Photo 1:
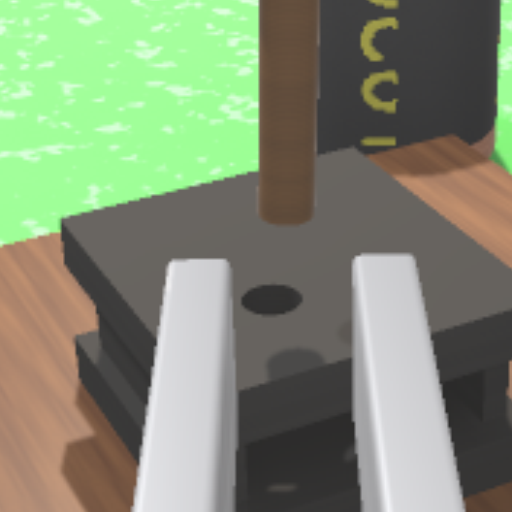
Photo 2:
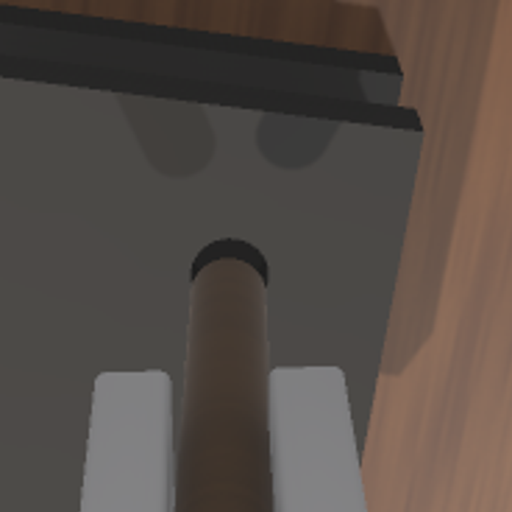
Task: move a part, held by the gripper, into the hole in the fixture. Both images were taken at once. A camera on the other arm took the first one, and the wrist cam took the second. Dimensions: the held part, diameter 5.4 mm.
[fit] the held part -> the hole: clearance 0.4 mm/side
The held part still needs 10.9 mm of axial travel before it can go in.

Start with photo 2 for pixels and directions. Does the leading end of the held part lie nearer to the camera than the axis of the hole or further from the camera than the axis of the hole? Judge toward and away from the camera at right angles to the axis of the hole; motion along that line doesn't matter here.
nearer

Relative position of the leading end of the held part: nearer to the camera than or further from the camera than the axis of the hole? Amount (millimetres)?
3 mm nearer

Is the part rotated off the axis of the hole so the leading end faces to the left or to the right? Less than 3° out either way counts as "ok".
ok

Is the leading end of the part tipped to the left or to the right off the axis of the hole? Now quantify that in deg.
1° right

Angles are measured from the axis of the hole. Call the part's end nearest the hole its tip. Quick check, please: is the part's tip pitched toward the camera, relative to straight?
No

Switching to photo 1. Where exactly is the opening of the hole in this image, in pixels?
(271, 299)

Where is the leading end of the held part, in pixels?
(286, 212)

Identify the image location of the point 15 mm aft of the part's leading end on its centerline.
(288, 65)

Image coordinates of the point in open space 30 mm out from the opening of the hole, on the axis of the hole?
(258, 11)

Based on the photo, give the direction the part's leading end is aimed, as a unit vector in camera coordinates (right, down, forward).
[-0.02, 0.84, 0.54]

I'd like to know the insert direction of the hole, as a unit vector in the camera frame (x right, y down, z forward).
[0.03, 0.86, 0.51]

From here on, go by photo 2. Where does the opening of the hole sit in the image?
(229, 275)

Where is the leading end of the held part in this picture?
(228, 294)

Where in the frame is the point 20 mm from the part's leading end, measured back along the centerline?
(226, 401)

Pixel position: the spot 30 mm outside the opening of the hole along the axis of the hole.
(237, 453)

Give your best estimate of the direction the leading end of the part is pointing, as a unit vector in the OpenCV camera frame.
[0.01, -0.40, 0.92]

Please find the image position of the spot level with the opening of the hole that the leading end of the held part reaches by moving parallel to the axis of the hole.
(226, 240)

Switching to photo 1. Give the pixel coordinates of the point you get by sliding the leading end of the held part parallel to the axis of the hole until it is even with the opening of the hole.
(290, 310)

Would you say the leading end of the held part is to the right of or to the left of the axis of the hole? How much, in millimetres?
2 mm right

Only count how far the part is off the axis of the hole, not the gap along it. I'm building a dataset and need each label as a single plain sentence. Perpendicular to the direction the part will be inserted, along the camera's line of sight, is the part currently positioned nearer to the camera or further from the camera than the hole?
It is positioned nearer to the camera.

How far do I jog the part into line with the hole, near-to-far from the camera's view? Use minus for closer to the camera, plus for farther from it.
+2 mm
